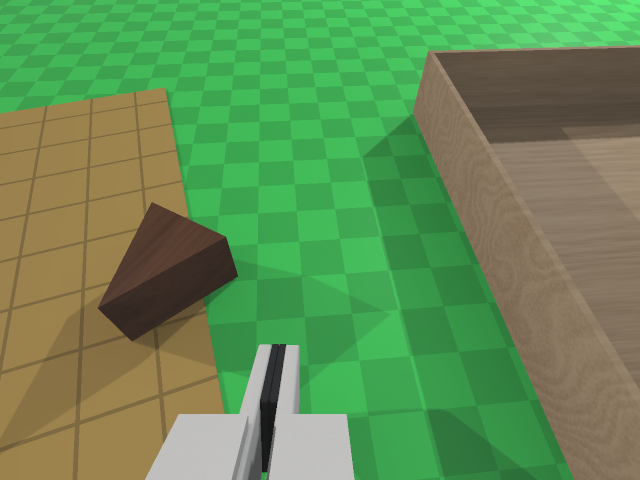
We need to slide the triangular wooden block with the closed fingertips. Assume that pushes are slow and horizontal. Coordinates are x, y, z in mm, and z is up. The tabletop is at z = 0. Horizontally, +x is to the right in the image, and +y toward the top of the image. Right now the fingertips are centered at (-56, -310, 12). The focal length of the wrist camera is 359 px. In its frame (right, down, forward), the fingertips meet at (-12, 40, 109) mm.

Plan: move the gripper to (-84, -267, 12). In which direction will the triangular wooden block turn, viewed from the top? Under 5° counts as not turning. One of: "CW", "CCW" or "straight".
CCW

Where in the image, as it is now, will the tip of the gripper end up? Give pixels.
(211, 255)

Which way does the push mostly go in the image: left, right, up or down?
up

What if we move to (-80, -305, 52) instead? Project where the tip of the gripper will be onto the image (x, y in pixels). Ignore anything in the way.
(157, 294)
